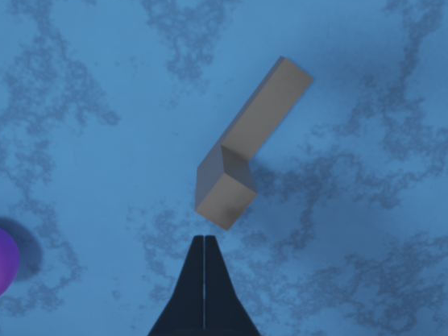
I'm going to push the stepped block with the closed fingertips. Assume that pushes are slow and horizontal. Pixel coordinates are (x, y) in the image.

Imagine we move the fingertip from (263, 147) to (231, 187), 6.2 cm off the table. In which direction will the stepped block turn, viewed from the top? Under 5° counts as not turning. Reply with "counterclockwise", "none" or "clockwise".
none
